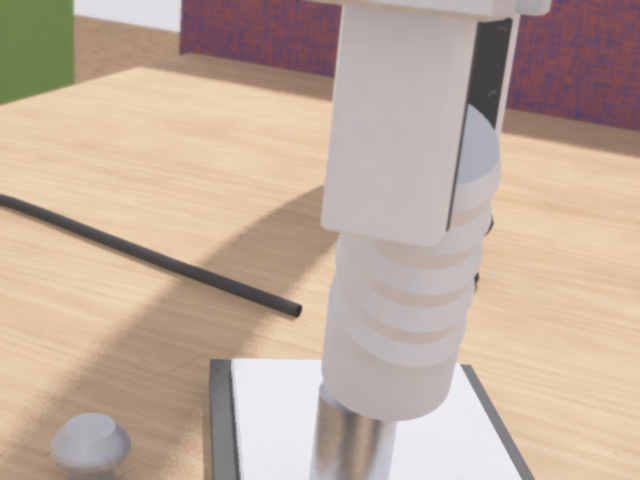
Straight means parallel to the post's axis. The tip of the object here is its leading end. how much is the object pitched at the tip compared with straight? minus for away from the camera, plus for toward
-14°
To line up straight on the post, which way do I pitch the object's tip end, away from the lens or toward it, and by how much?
Toward the lens, 14°
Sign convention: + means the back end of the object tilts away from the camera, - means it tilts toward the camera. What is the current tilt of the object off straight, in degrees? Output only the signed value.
-14
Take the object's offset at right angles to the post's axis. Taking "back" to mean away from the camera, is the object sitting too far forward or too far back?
too far forward
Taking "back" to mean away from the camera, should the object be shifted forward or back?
back
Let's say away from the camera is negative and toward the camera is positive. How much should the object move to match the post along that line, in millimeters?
-1.3 mm
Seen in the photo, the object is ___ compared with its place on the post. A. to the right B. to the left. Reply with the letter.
A
